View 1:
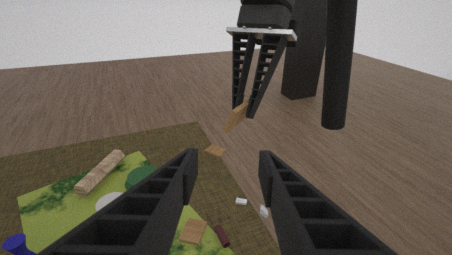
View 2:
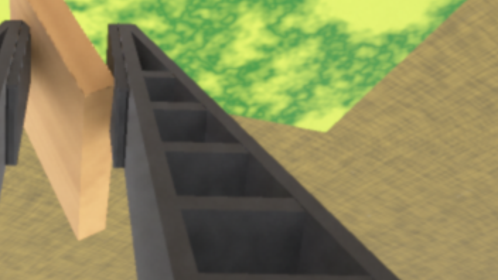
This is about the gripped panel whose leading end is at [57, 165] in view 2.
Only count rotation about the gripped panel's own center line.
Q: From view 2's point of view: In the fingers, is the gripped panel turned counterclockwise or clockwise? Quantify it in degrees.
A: 26 degrees counterclockwise
